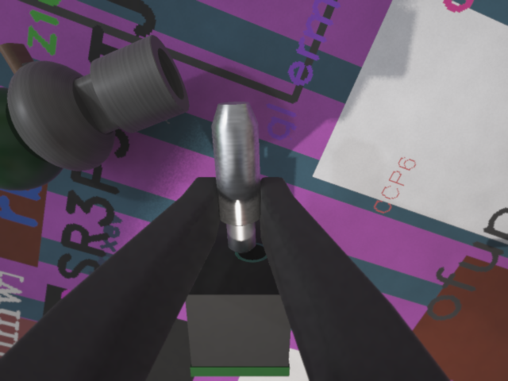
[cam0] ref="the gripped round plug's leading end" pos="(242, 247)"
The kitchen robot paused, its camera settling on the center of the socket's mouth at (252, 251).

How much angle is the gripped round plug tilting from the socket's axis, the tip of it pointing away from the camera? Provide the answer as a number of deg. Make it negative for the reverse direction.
-1

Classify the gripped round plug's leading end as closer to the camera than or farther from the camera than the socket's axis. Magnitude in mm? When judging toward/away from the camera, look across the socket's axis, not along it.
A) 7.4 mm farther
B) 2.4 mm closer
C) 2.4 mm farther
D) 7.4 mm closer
C

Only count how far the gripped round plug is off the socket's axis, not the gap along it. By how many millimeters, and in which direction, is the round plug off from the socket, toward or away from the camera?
2.4 mm away from the camera

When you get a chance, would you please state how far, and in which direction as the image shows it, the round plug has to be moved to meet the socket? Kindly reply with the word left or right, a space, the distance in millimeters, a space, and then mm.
right 4.0 mm

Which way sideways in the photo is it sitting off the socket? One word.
left

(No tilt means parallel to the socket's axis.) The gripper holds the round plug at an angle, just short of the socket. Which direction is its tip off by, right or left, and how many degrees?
Right, 2 degrees
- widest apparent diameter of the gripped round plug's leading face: 19 px
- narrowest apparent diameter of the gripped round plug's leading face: 10 px
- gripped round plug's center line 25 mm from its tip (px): (238, 188)
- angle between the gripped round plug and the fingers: 91 degrees
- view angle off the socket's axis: 57 degrees
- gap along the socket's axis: 0.3 mm
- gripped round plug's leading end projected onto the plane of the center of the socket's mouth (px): (242, 248)
